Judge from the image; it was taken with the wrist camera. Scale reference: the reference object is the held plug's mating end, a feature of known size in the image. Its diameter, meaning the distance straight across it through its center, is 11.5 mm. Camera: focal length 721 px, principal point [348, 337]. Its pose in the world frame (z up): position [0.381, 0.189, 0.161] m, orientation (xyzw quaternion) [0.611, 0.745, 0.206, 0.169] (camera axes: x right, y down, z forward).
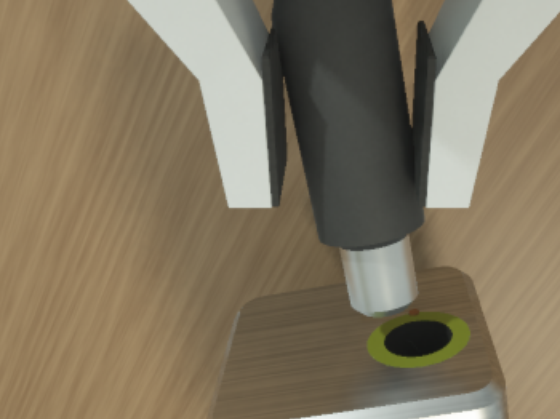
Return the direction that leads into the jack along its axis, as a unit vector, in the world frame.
[0.93, 0.37, 0.00]
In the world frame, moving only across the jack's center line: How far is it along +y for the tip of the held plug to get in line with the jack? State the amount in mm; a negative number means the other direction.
4
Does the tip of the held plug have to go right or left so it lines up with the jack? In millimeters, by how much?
4 mm right
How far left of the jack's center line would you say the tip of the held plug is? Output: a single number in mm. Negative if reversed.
4
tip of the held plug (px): [385, 307]
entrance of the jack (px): [418, 338]
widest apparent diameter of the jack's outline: 69 px
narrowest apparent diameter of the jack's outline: 36 px
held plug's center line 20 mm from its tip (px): [364, 191]
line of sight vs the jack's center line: 59°
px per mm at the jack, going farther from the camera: 3.0
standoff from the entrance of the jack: 7 mm
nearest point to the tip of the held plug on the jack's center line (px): [412, 302]
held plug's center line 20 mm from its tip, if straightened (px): [365, 195]
